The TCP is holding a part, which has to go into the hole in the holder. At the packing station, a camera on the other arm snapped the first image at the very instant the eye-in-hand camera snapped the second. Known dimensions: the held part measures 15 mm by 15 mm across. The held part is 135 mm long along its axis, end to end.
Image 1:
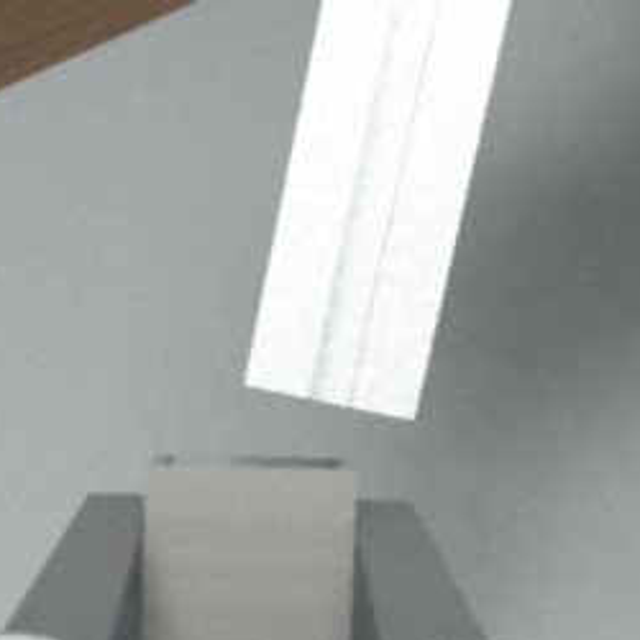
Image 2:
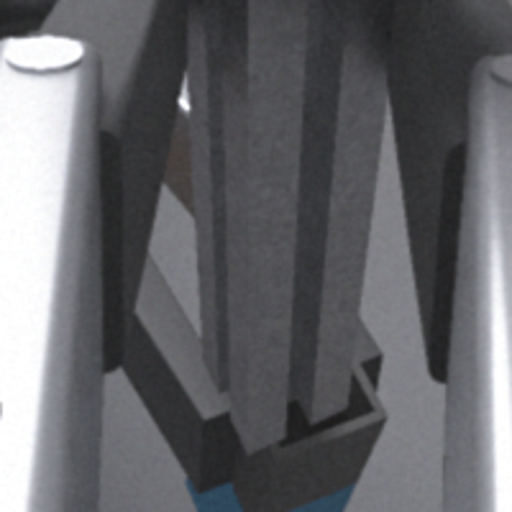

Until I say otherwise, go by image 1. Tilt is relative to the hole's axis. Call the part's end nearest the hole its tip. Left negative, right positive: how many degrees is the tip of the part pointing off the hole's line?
-10.2°
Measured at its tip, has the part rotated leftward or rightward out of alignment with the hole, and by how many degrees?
Leftward, 10.2°
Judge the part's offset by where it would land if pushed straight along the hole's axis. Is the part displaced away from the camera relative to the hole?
Yes
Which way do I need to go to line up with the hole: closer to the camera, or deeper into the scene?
Closer to the camera.
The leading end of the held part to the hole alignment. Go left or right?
left
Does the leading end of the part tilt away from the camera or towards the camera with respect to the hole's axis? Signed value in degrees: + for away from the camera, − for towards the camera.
-0.7
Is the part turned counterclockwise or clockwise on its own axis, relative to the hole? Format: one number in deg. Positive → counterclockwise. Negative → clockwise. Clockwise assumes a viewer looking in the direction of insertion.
0.5
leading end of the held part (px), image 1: [324, 401]
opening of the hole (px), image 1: [251, 461]
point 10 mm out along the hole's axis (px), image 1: [254, 351]
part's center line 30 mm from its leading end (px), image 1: [396, 67]
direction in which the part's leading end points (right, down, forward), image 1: [-0.20, 0.97, 0.16]
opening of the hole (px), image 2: [304, 382]
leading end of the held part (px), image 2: [274, 383]
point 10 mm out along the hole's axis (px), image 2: [318, 346]
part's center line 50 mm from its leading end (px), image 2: [280, 188]
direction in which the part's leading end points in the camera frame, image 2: [-0.03, 0.66, 0.75]
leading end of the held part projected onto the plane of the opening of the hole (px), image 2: [267, 403]
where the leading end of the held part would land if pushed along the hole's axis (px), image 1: [321, 462]
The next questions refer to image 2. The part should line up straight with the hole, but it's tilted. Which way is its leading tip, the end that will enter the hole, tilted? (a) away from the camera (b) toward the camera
a
